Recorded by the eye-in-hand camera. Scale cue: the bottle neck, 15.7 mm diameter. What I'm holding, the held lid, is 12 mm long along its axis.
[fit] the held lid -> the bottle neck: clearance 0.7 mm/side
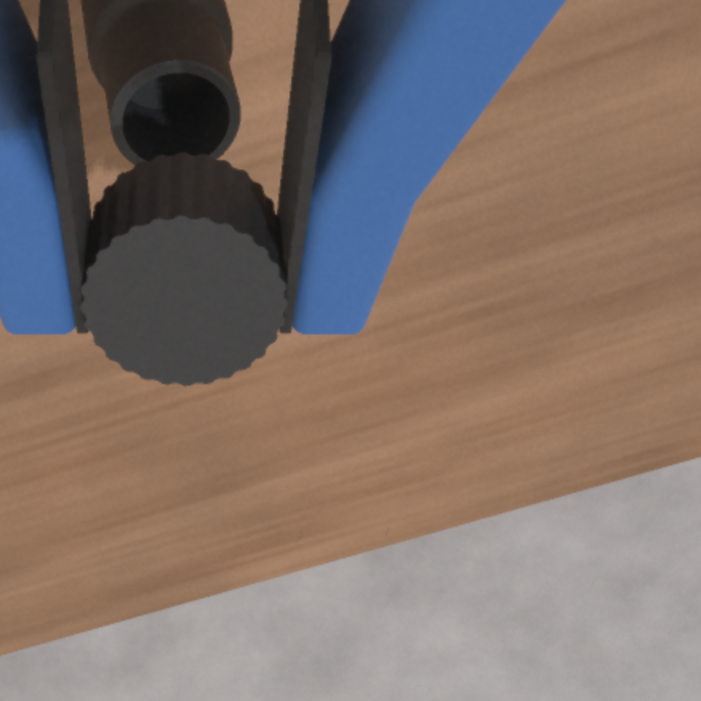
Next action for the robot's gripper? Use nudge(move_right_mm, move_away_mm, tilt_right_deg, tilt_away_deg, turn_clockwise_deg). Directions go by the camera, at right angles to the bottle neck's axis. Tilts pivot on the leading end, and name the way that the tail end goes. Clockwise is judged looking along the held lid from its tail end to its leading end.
nudge(1.6, 0.3, 6, 6, 0)
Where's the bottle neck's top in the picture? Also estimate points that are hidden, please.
(176, 121)
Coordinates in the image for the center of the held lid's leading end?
(184, 240)
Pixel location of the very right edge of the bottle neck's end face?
(240, 107)
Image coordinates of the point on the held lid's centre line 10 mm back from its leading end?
(184, 294)
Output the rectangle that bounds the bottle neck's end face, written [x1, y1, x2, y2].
[110, 61, 241, 176]
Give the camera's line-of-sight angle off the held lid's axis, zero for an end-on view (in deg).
33°
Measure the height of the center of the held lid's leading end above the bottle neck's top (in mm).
22.2 mm
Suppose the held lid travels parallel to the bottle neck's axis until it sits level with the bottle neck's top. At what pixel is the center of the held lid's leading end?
(162, 122)
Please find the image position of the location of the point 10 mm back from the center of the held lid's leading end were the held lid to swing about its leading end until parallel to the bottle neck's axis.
(196, 301)
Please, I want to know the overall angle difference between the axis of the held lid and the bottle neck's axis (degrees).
9°
